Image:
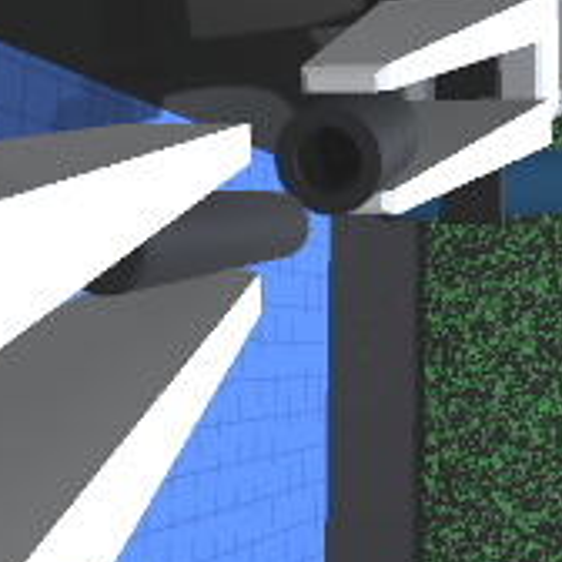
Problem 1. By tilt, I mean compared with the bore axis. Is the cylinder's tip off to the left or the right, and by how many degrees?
The left, 3.8°

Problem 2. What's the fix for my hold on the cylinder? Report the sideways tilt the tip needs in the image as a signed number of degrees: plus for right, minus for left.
3.8°

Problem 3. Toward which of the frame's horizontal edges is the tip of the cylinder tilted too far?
Toward the bottom edge

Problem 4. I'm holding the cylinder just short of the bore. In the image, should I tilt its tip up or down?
Up

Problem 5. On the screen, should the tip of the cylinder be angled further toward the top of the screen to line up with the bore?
Yes

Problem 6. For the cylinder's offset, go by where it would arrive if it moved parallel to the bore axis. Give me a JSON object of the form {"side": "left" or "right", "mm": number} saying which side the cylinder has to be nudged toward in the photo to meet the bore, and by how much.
{"side": "right", "mm": 4.5}

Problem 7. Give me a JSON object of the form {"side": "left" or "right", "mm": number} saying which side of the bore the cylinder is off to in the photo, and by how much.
{"side": "left", "mm": 4.5}

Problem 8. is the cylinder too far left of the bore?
yes

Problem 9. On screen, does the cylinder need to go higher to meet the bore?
Yes

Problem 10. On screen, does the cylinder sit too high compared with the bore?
No

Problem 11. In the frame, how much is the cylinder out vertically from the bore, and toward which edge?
8.2 mm, toward the bottom edge
